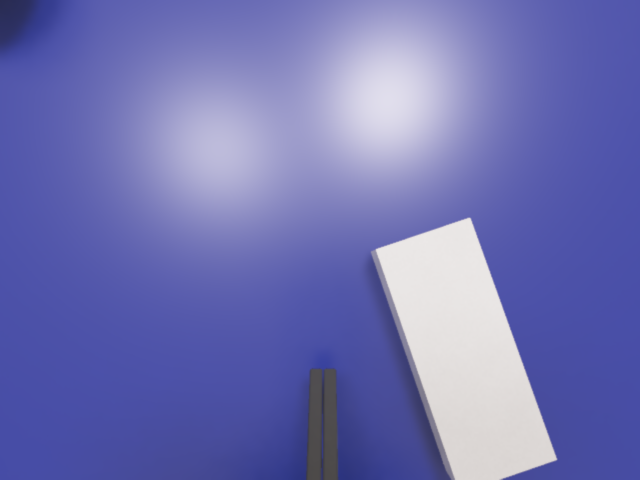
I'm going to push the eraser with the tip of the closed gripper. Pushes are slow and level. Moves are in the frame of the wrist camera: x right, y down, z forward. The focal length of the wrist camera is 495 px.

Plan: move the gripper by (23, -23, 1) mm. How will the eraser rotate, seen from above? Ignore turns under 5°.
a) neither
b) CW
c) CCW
b
